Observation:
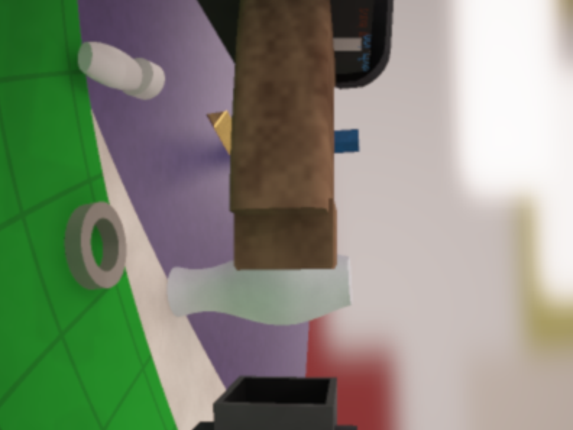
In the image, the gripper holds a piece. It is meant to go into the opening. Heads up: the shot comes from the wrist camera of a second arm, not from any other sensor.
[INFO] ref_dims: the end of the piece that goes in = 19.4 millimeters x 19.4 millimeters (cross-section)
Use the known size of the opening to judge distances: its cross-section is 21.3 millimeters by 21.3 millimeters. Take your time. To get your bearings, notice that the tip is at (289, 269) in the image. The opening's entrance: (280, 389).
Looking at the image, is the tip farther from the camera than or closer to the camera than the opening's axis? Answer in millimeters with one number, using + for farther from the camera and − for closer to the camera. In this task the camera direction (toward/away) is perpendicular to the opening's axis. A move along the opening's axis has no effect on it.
-1.8
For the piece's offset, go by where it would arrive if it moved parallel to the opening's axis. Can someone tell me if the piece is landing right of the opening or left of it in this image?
It's landing right of it.
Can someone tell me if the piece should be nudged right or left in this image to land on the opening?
It should be nudged left.
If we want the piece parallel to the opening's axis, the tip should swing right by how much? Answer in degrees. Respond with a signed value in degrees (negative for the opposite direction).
0
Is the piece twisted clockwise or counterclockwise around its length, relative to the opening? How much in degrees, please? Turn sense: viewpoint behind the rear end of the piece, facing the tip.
0 degrees
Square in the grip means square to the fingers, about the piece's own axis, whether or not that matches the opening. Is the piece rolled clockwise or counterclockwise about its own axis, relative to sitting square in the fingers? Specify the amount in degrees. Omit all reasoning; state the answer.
Counterclockwise, 22 degrees
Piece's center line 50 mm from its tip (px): (293, 50)
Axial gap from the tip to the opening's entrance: 26.5 mm
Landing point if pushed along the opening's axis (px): (291, 391)
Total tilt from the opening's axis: 1 degree
